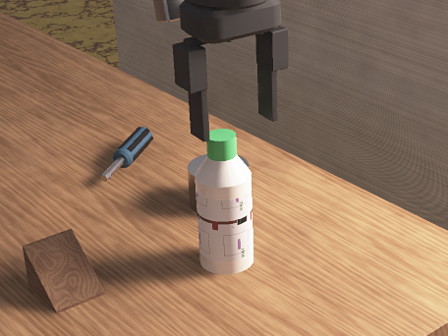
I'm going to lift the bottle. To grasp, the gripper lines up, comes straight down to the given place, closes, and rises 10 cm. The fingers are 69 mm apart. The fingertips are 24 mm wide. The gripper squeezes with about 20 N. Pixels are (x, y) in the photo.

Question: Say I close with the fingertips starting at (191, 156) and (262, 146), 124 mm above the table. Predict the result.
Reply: It's held firmly, and lifts cleanly.
